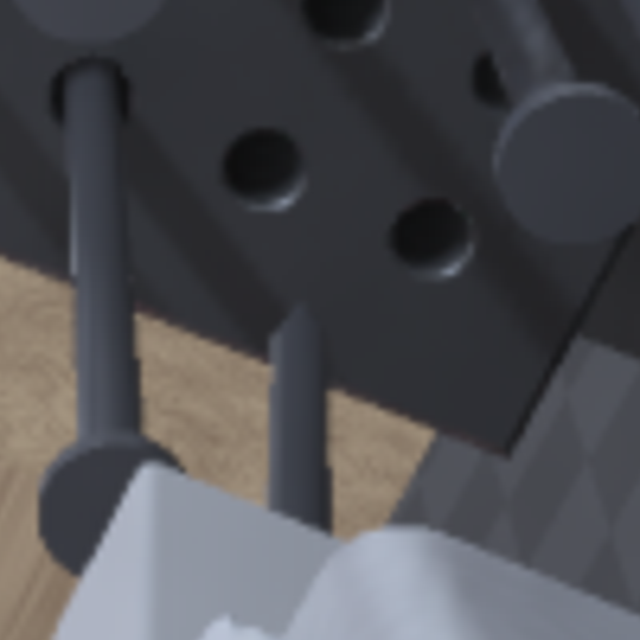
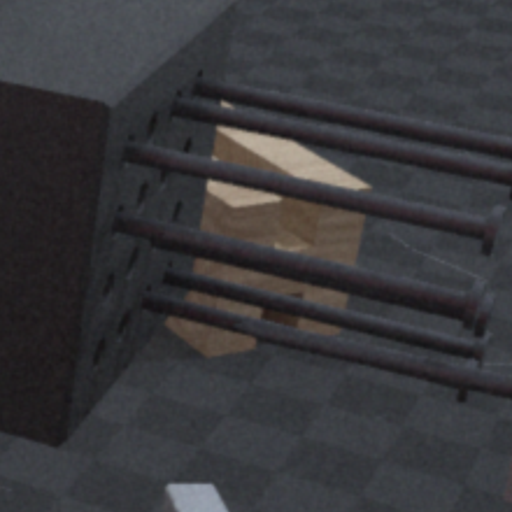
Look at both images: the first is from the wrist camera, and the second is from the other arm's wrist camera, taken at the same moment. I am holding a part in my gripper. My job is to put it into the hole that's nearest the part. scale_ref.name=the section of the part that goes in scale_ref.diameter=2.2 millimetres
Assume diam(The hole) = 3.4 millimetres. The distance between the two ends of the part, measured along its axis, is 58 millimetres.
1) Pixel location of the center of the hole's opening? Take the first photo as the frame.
[264, 169]
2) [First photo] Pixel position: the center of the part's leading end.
[301, 307]
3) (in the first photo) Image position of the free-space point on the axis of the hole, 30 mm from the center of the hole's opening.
[326, 490]
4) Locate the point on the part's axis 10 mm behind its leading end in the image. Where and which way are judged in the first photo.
[299, 430]
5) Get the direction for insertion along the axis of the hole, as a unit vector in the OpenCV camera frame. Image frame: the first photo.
[-0.07, -0.36, 0.93]
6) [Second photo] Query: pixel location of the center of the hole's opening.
[108, 289]
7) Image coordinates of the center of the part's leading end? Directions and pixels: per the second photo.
[233, 324]
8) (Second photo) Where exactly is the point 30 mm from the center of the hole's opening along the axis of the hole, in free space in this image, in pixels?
[383, 358]
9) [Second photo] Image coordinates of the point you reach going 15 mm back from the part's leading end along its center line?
[372, 356]
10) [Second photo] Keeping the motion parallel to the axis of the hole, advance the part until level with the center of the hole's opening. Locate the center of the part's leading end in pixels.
[107, 293]
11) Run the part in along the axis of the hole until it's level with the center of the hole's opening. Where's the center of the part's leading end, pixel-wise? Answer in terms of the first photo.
[274, 173]
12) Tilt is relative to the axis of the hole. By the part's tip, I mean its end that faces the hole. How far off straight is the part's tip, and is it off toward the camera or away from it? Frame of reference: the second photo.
5°, away from the camera
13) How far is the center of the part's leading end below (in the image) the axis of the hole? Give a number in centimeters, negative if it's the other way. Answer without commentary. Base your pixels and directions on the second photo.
+0.04
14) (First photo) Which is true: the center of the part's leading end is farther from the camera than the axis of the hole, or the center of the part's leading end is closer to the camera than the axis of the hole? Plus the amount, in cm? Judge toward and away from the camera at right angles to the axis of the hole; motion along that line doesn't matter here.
0.03 cm farther
